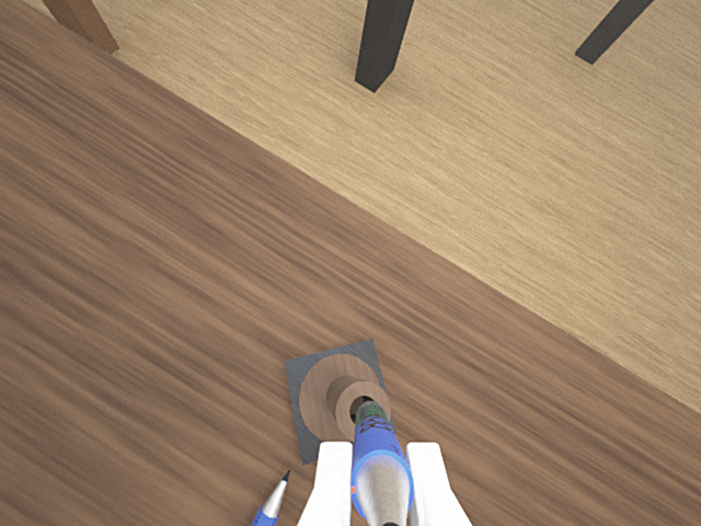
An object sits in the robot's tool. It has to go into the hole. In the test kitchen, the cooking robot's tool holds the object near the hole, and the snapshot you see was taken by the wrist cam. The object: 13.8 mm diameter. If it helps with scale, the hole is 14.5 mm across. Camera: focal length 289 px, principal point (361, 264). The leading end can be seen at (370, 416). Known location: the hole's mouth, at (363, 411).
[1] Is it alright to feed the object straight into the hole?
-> No. Swing the object's back end 10.0° right, pivoting on its leading end. Shift the object 1.1 mm left and 0.7 mm toward the top of the picture. Then slide it straight in.

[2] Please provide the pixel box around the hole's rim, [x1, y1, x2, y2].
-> [349, 395, 377, 427]

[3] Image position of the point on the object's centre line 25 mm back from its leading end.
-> (373, 430)

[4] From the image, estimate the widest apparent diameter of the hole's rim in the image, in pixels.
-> 32

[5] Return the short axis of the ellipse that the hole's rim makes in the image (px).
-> 28

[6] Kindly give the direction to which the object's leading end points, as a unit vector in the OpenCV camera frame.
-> [0.00, 0.30, 0.95]

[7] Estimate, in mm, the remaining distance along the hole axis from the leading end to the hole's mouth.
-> Hard to tell from nearly end-on: roughly 8 to 26 mm. A look from the side would help.

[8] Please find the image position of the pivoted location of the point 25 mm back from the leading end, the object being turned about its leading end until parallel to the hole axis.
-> (384, 427)

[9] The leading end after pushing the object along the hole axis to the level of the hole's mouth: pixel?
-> (366, 412)
